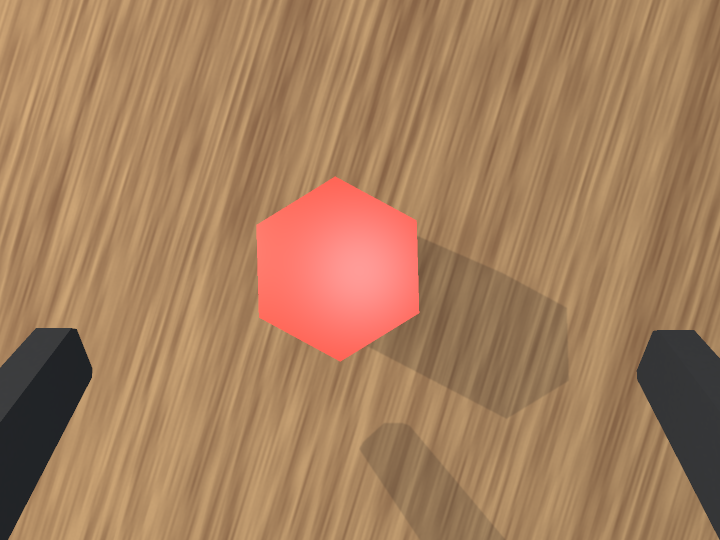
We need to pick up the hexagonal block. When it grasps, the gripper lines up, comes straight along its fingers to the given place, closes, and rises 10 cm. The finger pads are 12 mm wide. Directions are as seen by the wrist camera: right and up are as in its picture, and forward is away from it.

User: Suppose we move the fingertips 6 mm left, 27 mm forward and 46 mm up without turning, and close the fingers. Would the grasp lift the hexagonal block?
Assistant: No

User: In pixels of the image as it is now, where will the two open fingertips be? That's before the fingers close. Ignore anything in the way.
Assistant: (119, 128) and (552, 128)

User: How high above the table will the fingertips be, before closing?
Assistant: 32 mm

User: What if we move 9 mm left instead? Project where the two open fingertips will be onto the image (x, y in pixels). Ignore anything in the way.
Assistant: (35, 349) and (594, 351)
